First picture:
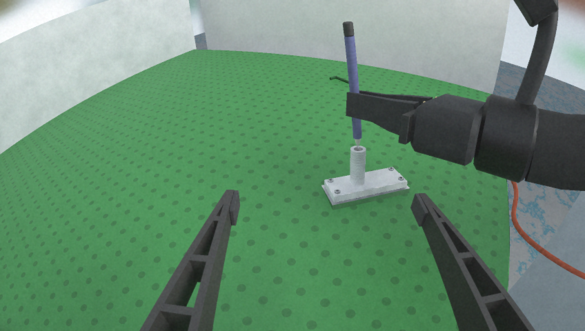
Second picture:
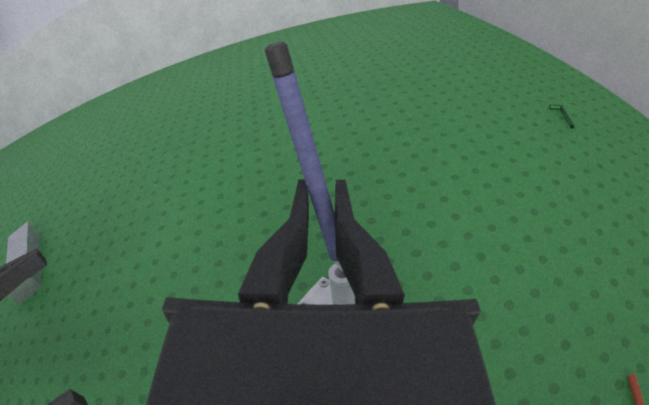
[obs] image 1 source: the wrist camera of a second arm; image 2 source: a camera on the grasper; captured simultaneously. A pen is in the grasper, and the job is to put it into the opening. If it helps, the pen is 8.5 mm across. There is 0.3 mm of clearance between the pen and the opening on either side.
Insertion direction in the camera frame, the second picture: [0.10, 0.79, 0.60]

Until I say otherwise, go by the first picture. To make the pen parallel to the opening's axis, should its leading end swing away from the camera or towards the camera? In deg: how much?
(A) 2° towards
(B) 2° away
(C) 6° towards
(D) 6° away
C

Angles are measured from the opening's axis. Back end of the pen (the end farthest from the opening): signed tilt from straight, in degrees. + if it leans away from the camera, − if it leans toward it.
-6°
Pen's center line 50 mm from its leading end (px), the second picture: (320, 197)
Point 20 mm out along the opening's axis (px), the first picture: (358, 129)
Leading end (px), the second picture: (342, 270)
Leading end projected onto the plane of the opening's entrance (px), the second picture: (342, 271)
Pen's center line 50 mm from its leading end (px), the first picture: (355, 100)
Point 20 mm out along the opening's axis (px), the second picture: (339, 245)
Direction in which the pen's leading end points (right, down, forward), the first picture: [0.16, 0.81, 0.57]
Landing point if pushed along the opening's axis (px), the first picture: (358, 148)

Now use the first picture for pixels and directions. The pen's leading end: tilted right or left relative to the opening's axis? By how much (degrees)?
Right, 4°

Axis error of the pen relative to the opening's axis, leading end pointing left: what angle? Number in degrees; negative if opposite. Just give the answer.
-4
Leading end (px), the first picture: (358, 147)
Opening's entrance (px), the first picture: (358, 148)
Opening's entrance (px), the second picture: (342, 272)
